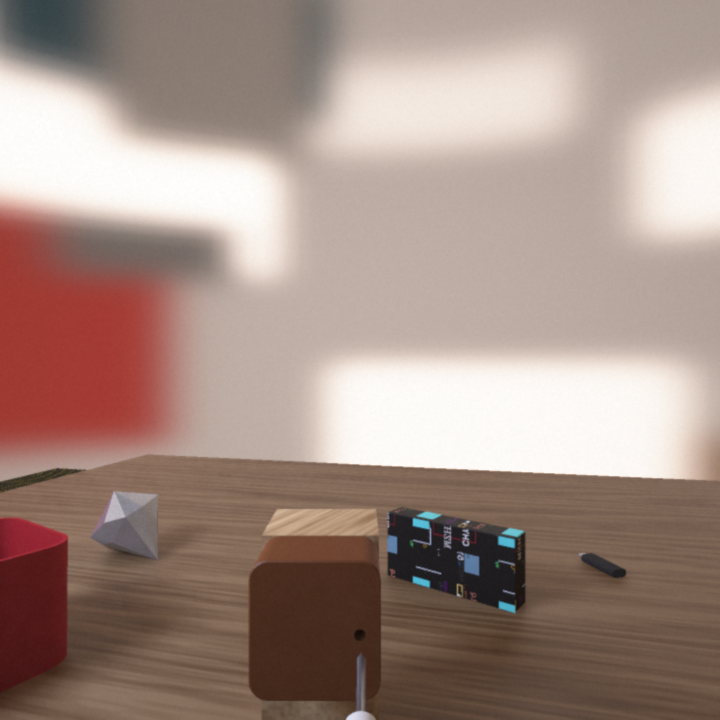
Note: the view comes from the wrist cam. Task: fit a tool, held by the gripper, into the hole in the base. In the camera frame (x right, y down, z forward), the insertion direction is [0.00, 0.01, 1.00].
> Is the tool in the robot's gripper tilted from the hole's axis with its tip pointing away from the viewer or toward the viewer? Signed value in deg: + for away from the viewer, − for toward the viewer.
0
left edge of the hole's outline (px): x=353, y=635
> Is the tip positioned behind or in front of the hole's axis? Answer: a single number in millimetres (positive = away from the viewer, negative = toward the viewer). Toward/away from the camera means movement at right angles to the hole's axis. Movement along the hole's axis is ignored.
6.0
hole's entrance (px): x=359, y=635
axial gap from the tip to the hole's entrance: 1.1 mm
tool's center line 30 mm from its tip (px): x=361, y=704
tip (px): x=361, y=652
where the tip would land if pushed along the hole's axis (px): x=361, y=651
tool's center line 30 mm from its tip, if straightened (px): x=361, y=704
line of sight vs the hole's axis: 27°
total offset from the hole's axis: 6.1 mm
